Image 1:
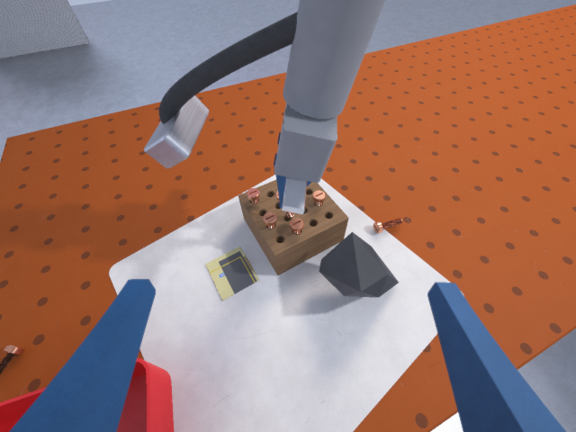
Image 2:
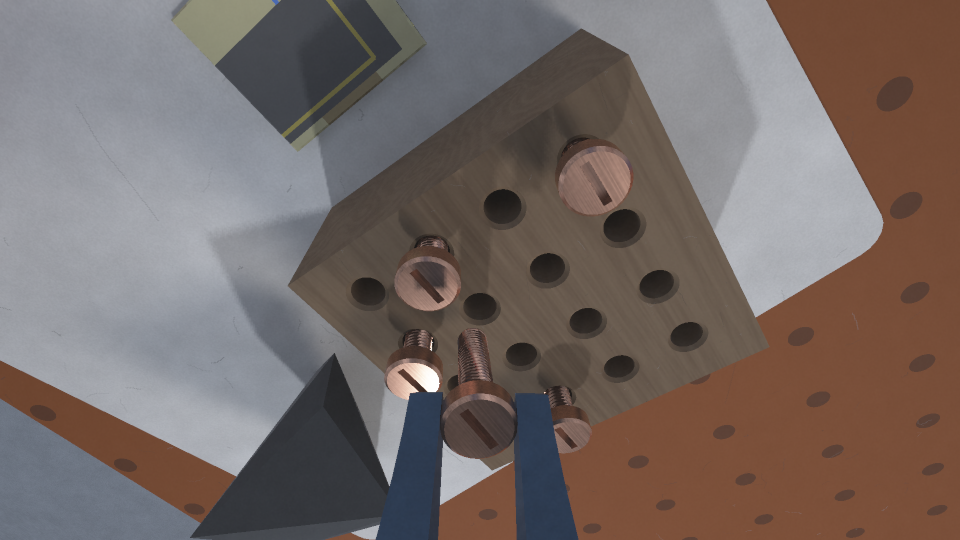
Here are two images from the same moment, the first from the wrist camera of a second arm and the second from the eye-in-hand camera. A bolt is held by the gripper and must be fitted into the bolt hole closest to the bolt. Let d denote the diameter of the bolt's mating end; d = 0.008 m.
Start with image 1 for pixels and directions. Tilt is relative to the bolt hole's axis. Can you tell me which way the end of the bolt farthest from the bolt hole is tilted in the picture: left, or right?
Left
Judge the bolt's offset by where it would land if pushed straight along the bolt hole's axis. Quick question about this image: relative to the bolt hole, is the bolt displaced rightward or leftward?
It's displaced rightward.
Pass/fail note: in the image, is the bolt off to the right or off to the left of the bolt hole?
Off to the right
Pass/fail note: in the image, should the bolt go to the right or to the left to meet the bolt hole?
To the left
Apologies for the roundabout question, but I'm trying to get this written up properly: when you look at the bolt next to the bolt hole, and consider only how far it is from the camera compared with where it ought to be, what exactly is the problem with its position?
It's too close to the camera
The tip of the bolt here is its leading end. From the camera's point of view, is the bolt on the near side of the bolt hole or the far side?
The near side.
